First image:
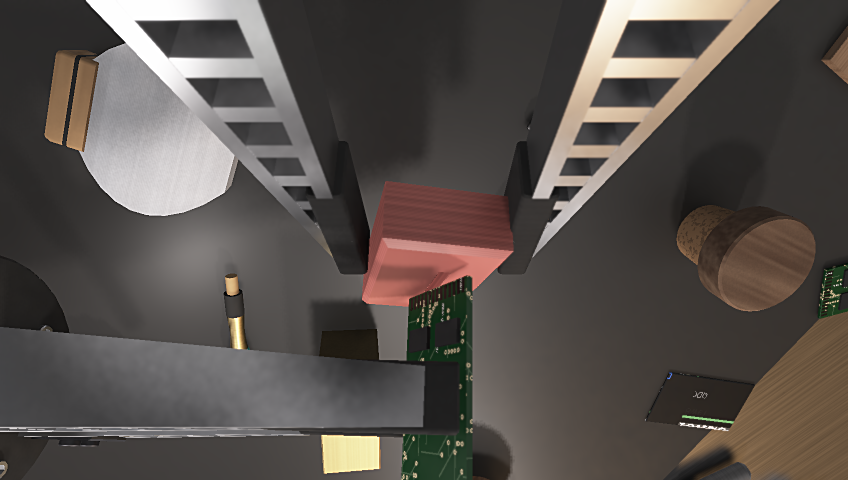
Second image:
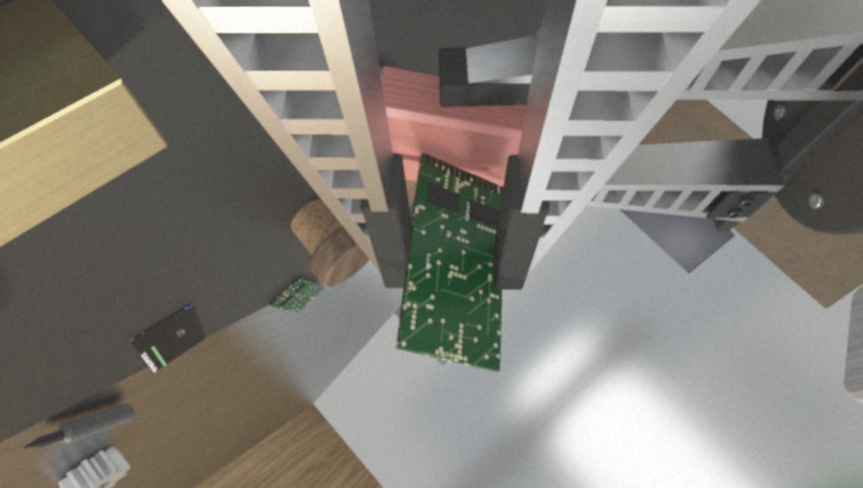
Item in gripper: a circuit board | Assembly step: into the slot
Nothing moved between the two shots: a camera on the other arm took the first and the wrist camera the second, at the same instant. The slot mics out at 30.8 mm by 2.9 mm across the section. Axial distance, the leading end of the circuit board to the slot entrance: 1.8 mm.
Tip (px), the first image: [437, 288]
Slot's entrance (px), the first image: [431, 290]
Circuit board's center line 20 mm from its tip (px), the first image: [435, 365]
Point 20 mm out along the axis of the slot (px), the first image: [430, 362]
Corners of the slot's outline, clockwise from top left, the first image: [439, 272], [450, 273], [424, 305], [415, 304]
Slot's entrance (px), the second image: [438, 162]
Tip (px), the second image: [464, 171]
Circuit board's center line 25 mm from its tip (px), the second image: [458, 244]
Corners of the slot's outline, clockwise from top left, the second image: [387, 151], [488, 167], [485, 172], [386, 157]
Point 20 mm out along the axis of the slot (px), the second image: [435, 220]
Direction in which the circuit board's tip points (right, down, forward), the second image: [0.08, -0.89, 0.45]
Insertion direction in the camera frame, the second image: [0.03, -0.90, 0.44]
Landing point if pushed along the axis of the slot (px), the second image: [464, 166]
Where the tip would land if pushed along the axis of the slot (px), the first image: [437, 281]

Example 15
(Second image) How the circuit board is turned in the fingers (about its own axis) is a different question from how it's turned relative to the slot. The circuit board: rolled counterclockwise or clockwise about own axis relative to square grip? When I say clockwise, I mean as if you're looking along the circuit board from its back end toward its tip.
Clockwise

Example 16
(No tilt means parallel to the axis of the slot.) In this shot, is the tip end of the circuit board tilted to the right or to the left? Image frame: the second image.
It's tilted to the right.

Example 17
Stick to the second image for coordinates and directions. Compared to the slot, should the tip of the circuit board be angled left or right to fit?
Left.

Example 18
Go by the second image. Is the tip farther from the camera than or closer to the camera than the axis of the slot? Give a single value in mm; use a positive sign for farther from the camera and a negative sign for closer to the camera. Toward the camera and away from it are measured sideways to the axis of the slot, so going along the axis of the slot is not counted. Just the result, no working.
1.7

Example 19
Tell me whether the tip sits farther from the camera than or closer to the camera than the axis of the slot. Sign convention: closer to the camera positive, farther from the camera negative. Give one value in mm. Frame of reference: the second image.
-1.7

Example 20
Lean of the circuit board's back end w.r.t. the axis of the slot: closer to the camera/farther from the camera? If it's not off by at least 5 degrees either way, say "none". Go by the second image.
none

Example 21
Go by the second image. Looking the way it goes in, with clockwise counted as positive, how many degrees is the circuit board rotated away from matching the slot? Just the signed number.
+18

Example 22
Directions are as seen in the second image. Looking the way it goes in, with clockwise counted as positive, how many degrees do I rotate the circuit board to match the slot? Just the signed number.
-18

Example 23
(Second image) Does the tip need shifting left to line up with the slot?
Yes

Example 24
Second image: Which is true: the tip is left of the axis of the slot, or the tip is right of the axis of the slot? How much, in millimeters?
8.0 mm right
